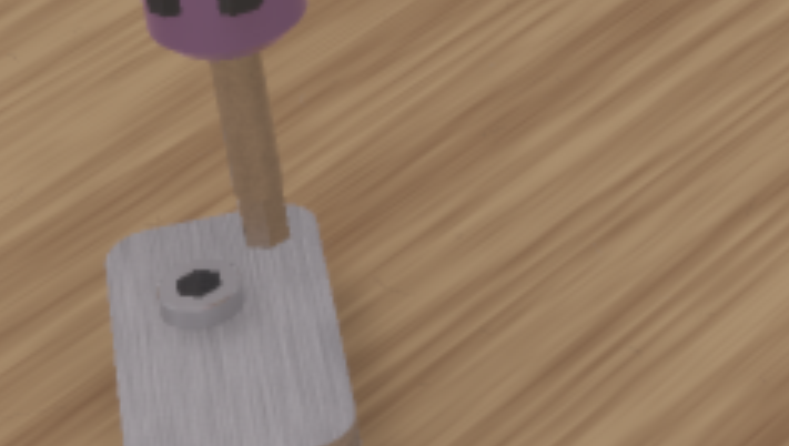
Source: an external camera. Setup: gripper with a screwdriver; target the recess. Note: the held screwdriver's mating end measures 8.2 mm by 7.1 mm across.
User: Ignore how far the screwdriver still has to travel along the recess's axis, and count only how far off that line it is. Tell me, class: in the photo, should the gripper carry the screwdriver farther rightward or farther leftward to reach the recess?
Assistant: It should carry it farther leftward.

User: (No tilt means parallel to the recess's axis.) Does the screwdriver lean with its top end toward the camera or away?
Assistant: away

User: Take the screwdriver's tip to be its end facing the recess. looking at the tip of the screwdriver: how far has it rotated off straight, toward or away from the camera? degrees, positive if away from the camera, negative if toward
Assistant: -2°

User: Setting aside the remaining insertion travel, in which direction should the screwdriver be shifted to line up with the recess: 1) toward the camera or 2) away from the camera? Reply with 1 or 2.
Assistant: 2

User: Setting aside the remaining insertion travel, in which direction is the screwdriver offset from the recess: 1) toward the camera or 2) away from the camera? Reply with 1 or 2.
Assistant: 1
